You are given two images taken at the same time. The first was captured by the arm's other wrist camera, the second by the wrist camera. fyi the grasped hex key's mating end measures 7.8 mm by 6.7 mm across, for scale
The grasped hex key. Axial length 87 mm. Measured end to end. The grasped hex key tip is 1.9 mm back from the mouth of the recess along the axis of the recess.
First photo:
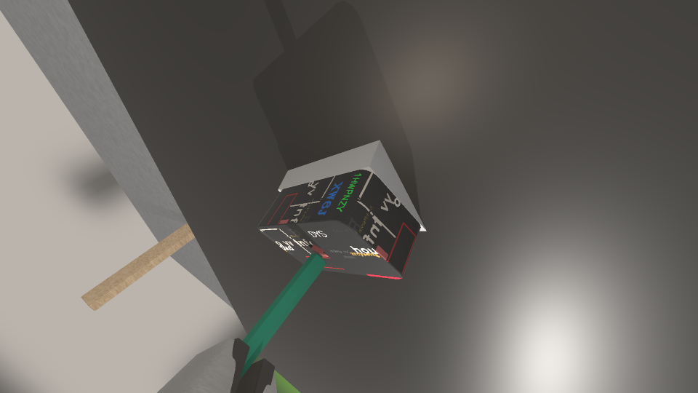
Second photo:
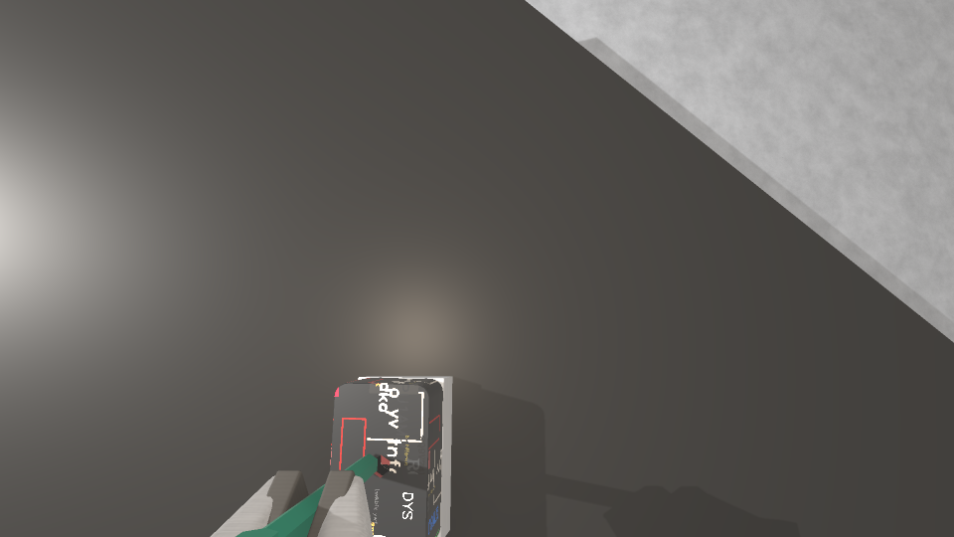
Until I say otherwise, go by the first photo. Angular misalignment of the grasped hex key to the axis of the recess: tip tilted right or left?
right
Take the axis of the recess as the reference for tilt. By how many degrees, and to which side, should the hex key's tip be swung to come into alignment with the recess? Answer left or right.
10 degrees, left
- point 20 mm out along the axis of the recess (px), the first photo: (293, 292)
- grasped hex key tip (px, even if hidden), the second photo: (368, 464)
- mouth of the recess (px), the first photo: (316, 249)
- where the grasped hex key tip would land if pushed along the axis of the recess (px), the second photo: (370, 463)
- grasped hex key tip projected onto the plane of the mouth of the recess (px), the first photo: (321, 254)
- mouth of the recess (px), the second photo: (380, 466)
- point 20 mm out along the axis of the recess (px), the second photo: (358, 484)
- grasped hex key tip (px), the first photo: (319, 258)
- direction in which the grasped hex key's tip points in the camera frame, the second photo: [0.00, 0.25, 0.97]
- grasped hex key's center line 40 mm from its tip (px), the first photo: (254, 342)
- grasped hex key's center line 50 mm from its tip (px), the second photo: (320, 504)
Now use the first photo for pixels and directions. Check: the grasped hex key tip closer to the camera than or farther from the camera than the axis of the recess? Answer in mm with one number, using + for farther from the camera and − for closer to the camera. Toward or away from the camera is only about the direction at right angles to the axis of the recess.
3
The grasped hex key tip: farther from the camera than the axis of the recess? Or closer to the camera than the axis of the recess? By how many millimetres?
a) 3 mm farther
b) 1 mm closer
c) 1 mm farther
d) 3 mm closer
a
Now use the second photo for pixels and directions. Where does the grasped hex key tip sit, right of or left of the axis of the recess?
left
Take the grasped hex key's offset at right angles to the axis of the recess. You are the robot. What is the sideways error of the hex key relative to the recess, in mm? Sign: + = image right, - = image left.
-4 mm
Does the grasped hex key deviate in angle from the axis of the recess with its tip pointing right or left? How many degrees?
left, 8°
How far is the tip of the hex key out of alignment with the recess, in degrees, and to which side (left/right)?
8 degrees, left
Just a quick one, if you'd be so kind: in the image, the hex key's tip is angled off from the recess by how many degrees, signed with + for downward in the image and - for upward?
+5°
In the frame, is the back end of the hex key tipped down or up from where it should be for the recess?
up
